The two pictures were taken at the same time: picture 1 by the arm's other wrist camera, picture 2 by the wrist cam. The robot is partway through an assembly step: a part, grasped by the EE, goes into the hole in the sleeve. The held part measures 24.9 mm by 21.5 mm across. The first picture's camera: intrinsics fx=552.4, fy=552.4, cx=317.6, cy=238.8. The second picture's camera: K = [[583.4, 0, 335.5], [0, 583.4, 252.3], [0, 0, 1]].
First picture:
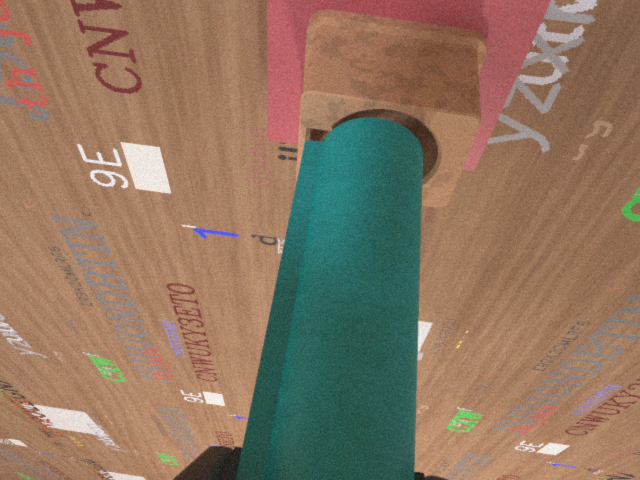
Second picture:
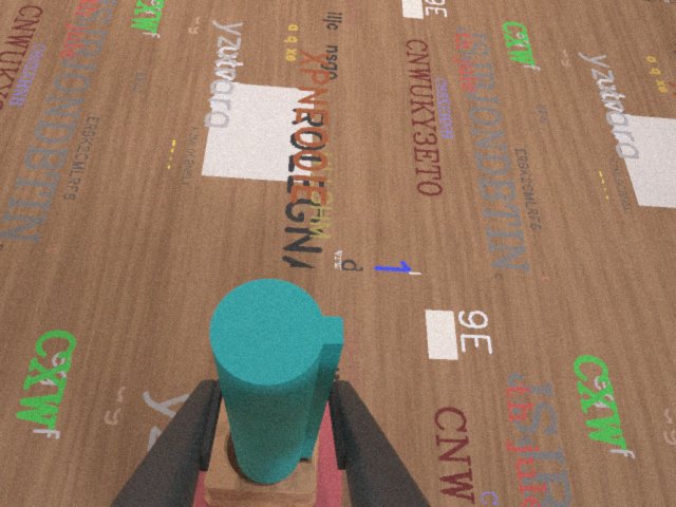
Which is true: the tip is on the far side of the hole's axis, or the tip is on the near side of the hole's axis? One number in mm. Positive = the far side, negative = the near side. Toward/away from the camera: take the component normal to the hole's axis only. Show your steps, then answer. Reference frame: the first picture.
The first picture: tip at (371, 156), hole at (380, 156)
The second picture: tip at (268, 449), hole at (263, 445)
Let g be the gap along the axis, d the offset away from the first picture's camera, and s the offset to the right in the first picture
s ≈ -1.8 mm
In the first picture it looks 0.2 mm out along the axis: 0.71 g + 0.7 d + 0.01 s = 0.2
In the second picture it looks -1.5 mm out along the axis: 0.22 g + 0.97 d + 0.05 s = -1.5
Solving: g = 2.2 mm, d = -2.0 mm
Final answer: -2.0
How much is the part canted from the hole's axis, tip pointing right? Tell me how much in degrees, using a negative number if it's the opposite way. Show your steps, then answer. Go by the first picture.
Tip at (371, 156)
50 mm back along its center line: (348, 381)
If it were straight, that would be at (348, 381)
The difference has a component of 0.0 px left
At about 6.3 px/mm, that's 0.0 / 6.3 = 0.0 mm
Its tail end leans asin(0.0 / 50) = 0° that way
Final answer: 0
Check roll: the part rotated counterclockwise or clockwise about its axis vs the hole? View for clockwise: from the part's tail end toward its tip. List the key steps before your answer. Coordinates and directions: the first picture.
Across its tip, its midline runs from (313, 150) to (430, 162)
Matched to the hole, that would run from (313, 147) to (429, 164)
So it's rolled about 3° counterclockwise
Final answer: Counterclockwise
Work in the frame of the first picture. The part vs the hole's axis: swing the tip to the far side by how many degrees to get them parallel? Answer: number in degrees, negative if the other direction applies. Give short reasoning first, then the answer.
If it were straight, the part would be seen about 45° from end-on
It's seen about 45° from end-on
Its tail end leans 45 - 45 = 0°
Final answer: 0
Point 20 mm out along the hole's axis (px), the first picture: (373, 229)
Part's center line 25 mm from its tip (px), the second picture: (268, 430)
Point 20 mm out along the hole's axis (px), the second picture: (262, 430)
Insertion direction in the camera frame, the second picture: [-0.10, 0.51, 0.85]
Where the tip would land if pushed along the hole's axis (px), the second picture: (268, 451)
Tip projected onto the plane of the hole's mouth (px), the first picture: (372, 148)
